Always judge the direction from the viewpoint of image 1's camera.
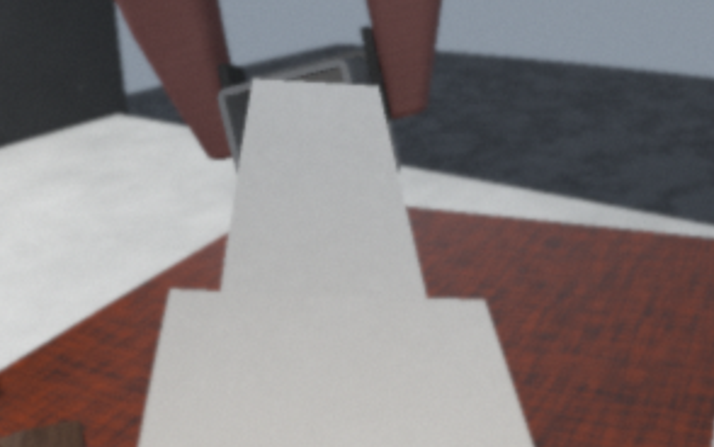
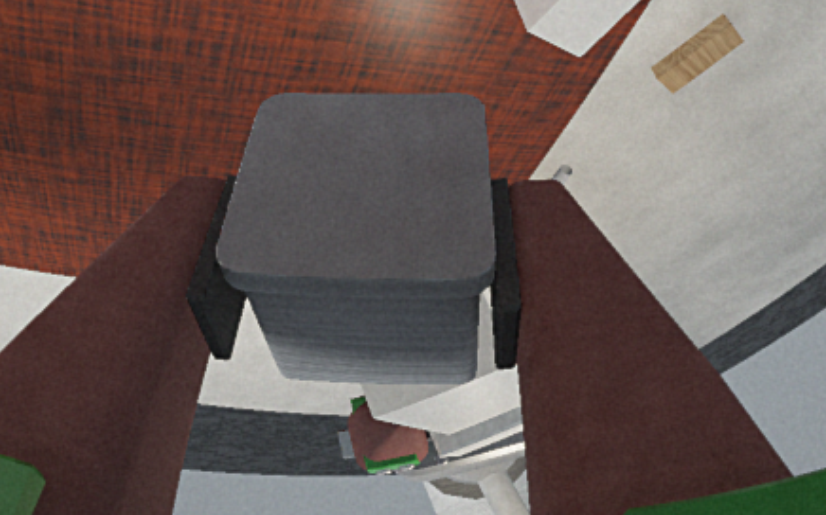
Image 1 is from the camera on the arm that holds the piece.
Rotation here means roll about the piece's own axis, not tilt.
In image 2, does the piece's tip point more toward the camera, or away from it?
toward
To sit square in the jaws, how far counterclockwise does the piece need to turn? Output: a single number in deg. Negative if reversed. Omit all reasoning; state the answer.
+6.9
